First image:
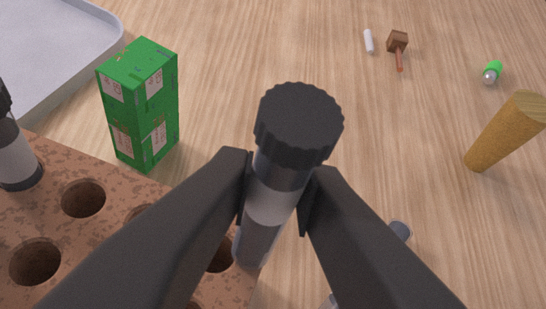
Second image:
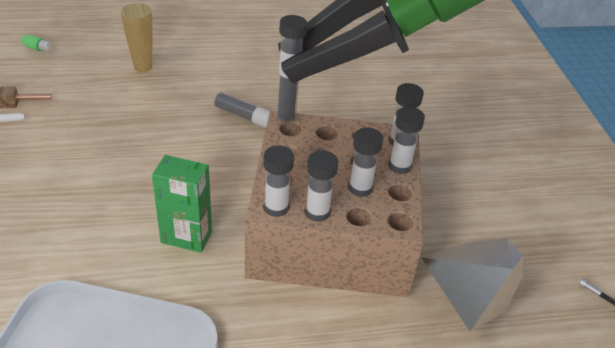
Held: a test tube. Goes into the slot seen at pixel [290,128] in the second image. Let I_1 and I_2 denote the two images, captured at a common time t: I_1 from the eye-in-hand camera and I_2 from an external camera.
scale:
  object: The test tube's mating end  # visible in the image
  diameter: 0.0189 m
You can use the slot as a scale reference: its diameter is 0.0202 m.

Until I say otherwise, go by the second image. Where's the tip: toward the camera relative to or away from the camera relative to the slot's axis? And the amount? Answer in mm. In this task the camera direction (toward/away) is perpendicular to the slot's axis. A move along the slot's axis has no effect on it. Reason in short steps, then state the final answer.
The second image: tip at (285, 116), slot at (290, 128)
The first image: tip at (250, 251), slot at (214, 251)
Let g be the gap along the axis, d the offset away from the second image's camera, and s the offset to the right in the second image
s ≈ -5.2 mm
In the second image it looks 10.6 mm out along the axis: 0.77 g + 0.64 d = 10.6
In the first image it looks 16.9 mm across the axis (right is positive): 0.98 d - 0.19 s = 16.9
Solving: g = 0.3 mm, d = 16.2 mm
=> away, 16.2 mm

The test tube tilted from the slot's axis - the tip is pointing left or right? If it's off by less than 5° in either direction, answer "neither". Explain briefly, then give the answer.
Tip at (285, 116)
50 mm back along its center line: (289, 73)
If it were straight, that would be at (288, 73)
The difference has a component of 1.3 px right
At about 1.11 px/mm, that's 1.3 / 1.11 = 1.2 mm
Its upper end leans asin(1.2 / 50) = 1° that way, so its tip points left
=> neither

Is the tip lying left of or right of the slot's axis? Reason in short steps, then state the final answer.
Tip at (285, 116), slot at (290, 128)
Gap along the axis ≈ 0.4 mm
Pushed straight in, it lands at (285, 116)
Its miss has a component of 5.5 px left
Scale that way ≈ 1.06 px/mm
Offset = 5.5 / 1.06 = 5.2 mm
=> left

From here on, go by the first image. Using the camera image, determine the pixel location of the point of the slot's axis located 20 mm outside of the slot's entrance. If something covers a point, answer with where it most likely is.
(217, 233)

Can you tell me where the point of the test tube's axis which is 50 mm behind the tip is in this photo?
(268, 203)

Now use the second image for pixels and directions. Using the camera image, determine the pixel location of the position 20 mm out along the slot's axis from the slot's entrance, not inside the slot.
(291, 111)

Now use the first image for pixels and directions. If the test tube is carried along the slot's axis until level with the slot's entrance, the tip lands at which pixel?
(250, 251)
